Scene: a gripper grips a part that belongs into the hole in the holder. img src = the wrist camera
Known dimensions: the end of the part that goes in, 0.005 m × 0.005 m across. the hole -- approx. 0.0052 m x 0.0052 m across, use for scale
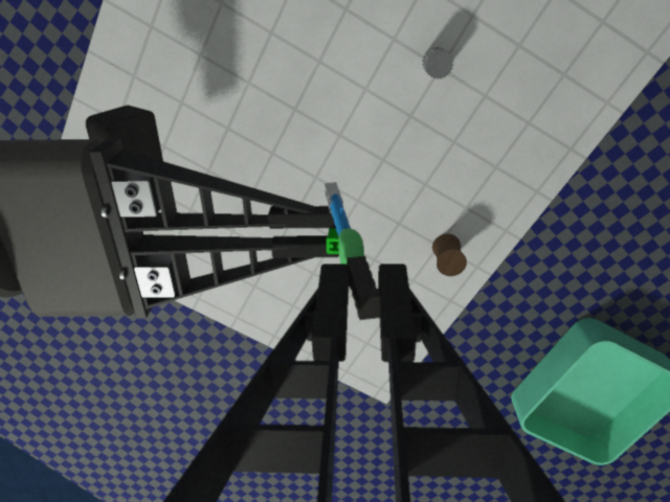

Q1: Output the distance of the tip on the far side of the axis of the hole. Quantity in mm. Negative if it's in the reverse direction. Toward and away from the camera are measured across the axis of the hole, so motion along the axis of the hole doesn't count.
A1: -31.2
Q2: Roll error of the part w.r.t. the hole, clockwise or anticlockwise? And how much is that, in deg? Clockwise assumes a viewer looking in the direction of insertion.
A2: anticlockwise, 2°
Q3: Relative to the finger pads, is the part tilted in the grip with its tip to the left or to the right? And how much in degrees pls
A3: left, 11°
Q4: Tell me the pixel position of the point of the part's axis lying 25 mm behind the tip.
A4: (339, 214)
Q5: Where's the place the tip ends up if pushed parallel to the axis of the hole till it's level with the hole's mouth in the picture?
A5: (331, 182)
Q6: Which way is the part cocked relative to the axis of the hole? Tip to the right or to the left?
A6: left
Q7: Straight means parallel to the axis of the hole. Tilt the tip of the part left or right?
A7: Right
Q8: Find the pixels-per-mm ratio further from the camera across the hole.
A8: 1.9
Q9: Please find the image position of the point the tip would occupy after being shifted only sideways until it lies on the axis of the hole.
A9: (334, 253)
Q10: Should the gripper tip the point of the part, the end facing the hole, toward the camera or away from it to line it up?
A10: Toward the camera
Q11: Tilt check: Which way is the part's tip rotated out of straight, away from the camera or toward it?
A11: The tip is rotated 2° away from the camera.
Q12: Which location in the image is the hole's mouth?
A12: (335, 246)
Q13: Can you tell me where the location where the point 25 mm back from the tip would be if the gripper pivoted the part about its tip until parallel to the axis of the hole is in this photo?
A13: (325, 214)
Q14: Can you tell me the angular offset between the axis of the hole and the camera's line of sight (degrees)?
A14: 31°
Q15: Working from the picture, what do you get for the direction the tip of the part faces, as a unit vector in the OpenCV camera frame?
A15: [-0.14, -0.51, 0.85]
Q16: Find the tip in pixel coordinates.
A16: (330, 187)
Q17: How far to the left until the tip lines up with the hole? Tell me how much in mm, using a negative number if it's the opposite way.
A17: -5.8
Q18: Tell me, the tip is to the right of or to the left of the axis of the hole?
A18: left
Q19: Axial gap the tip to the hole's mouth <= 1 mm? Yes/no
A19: no
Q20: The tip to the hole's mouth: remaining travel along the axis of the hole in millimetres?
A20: 5.8 mm
